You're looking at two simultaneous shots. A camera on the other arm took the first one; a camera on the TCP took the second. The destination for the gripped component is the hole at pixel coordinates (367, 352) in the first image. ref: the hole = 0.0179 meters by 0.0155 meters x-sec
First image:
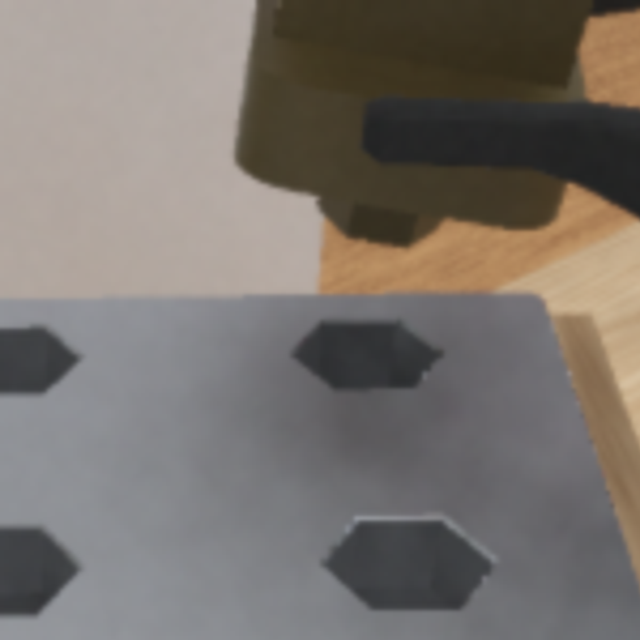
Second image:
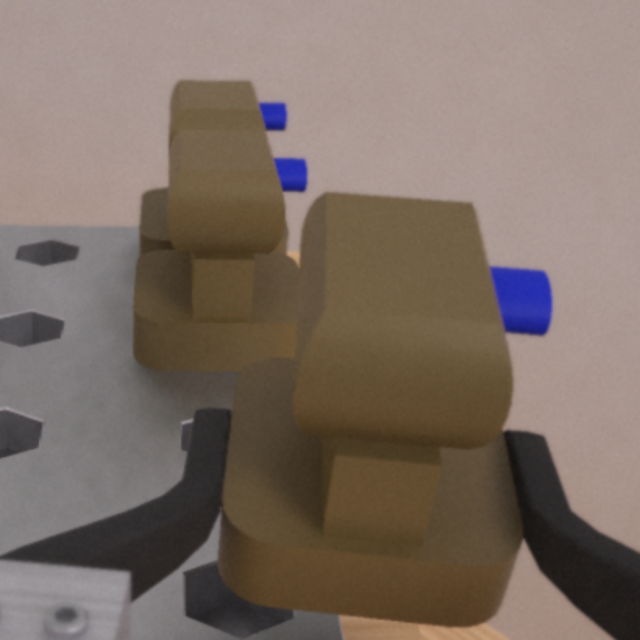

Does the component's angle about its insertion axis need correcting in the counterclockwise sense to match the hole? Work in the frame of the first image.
Yes.

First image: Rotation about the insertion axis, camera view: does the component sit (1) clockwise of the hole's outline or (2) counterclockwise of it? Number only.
1

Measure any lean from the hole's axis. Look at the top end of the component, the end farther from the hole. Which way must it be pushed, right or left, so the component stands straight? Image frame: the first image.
Left

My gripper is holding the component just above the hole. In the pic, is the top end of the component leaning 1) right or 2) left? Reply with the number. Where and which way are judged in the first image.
1

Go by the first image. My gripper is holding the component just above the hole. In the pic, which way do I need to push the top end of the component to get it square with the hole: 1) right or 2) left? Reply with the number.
2

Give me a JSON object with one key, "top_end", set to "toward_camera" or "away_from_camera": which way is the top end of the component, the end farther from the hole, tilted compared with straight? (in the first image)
{"top_end": "away_from_camera"}

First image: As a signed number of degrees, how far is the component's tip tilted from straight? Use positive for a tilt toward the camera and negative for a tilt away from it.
+1.9°

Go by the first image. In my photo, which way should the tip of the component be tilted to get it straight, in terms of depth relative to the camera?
Away from the camera

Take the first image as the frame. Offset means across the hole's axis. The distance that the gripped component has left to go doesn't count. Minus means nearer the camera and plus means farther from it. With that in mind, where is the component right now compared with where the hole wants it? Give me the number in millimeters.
+15.0 mm

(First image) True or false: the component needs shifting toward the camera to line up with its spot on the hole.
True
